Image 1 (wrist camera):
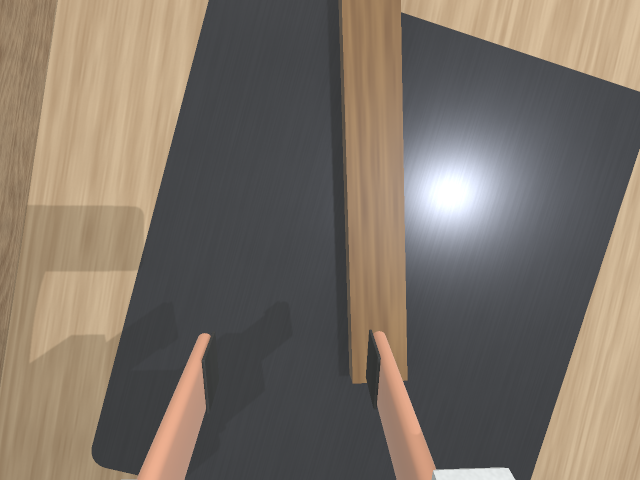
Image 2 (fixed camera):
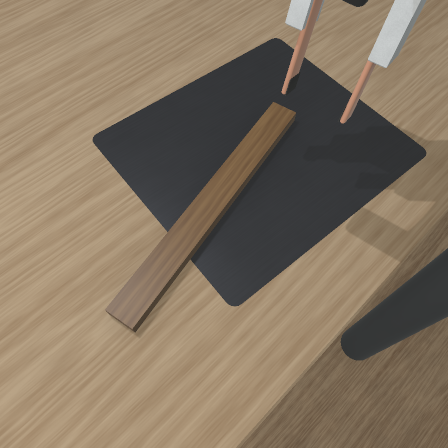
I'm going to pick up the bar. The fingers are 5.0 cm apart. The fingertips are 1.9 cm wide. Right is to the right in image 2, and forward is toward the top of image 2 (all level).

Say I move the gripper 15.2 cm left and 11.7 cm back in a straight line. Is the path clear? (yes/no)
yes
